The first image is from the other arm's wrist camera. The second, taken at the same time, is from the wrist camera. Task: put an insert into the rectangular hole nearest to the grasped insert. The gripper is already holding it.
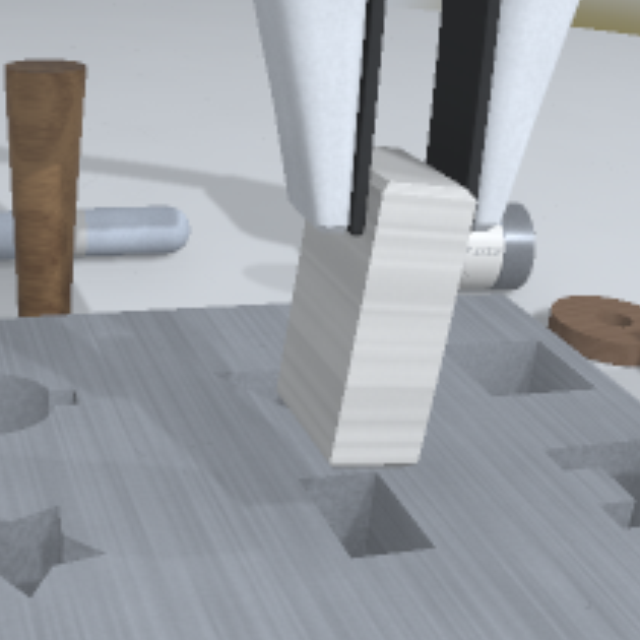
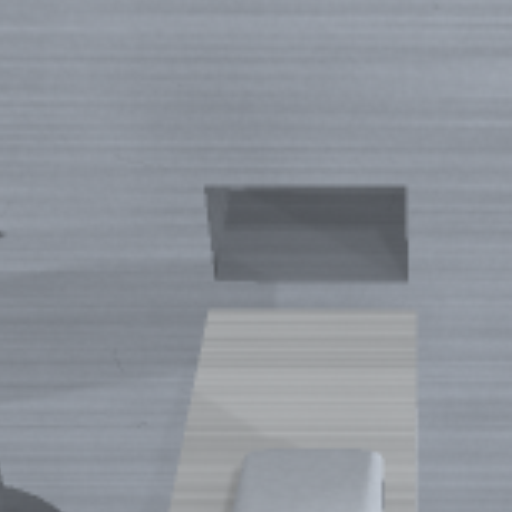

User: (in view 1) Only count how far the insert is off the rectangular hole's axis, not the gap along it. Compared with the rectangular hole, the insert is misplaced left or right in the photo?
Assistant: Left
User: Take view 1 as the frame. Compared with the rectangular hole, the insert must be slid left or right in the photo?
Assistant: Right
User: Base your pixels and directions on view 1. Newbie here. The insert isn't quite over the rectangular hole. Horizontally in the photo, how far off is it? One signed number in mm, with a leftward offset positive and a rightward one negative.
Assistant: +5 mm
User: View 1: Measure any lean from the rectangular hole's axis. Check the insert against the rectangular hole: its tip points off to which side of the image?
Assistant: Left
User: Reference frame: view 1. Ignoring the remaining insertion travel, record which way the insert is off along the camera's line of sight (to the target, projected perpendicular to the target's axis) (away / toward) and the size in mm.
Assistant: Toward, 4 mm
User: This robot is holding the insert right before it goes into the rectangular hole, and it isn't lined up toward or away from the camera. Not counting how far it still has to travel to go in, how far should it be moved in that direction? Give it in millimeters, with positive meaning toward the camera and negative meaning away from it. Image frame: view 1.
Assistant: -4 mm
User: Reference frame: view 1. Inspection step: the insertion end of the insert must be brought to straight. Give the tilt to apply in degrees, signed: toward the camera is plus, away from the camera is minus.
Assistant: -2°
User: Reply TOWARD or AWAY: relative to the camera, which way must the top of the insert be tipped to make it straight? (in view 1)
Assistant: TOWARD
